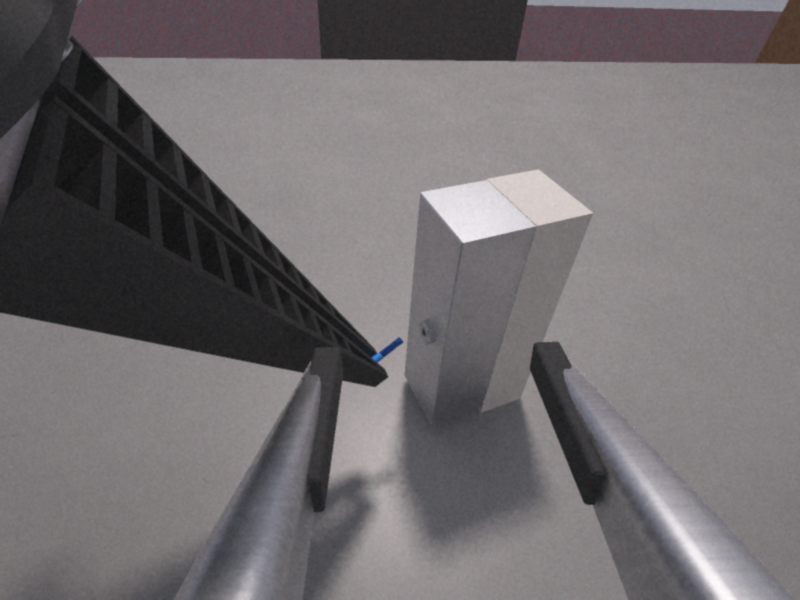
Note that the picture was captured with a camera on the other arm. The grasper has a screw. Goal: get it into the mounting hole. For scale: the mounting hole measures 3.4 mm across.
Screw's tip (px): x=401, y=339
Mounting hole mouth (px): x=423, y=333
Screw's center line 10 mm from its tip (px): x=381, y=355
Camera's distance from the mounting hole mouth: 18.4 cm
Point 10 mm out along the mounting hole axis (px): x=400, y=339
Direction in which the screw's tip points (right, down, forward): [0.77, -0.57, 0.28]
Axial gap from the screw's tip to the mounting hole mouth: 9.7 mm
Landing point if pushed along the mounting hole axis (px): x=423, y=333
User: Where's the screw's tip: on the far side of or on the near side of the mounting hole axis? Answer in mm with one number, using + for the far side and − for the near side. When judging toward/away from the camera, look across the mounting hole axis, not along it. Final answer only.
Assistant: 0.0
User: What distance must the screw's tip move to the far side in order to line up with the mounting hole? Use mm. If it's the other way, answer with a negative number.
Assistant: 0.0
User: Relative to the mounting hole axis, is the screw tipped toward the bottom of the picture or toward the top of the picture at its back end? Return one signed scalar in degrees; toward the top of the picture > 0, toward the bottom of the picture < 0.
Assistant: -20.8
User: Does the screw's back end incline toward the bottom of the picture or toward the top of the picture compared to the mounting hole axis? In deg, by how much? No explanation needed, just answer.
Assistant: Down, 20.8°
